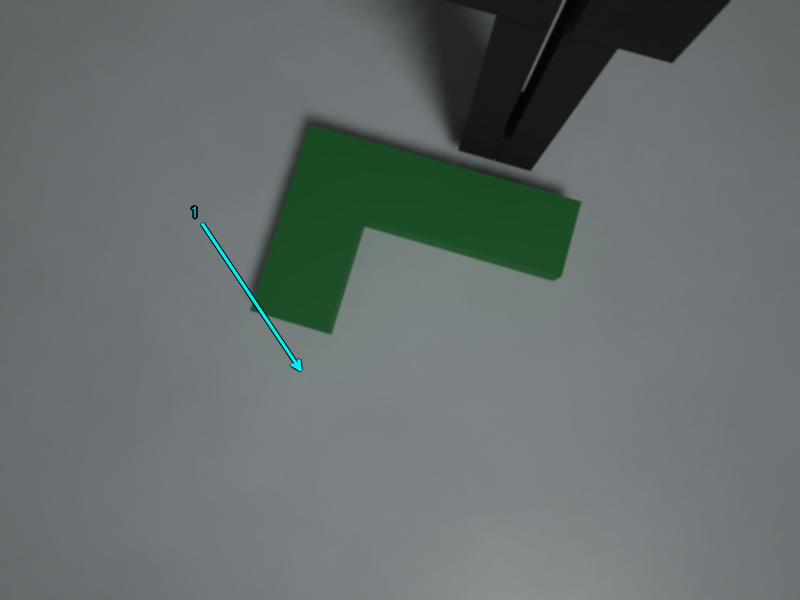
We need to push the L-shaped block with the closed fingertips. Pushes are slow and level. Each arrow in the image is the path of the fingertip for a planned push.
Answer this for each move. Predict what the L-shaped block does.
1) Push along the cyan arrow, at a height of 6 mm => It slides, and turns counterclockwise by about 30° (seen from above).
